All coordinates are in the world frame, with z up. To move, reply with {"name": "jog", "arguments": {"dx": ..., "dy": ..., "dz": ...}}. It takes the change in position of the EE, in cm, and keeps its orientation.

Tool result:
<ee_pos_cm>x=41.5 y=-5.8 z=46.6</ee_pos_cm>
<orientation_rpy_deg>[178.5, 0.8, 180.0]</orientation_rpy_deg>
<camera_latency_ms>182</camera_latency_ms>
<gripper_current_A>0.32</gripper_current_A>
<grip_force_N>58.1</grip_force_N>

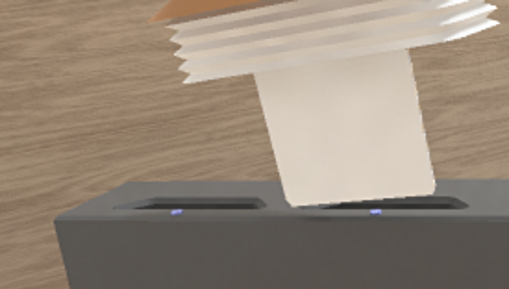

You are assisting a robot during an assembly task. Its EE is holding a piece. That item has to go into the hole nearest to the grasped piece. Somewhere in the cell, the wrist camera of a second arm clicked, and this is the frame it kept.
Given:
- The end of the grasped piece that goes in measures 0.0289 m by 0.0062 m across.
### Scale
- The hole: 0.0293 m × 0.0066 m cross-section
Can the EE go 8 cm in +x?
{"name": "jog", "arguments": {"dx": 8.0, "dy": 0.0, "dz": 0.0}}
